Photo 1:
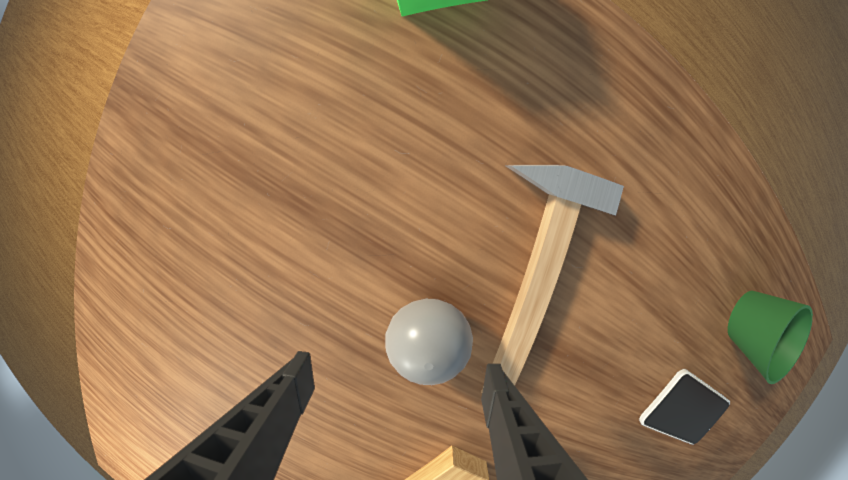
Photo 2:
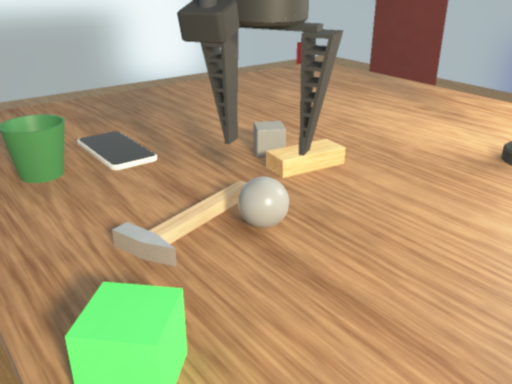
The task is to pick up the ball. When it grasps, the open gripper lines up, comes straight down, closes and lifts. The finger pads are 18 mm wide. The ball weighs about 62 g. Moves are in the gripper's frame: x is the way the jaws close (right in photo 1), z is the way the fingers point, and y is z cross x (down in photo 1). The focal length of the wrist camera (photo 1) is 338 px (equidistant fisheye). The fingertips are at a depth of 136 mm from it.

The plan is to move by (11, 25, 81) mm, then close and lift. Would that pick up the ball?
Yes.

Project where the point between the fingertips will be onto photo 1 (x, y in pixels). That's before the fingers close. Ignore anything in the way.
(423, 337)
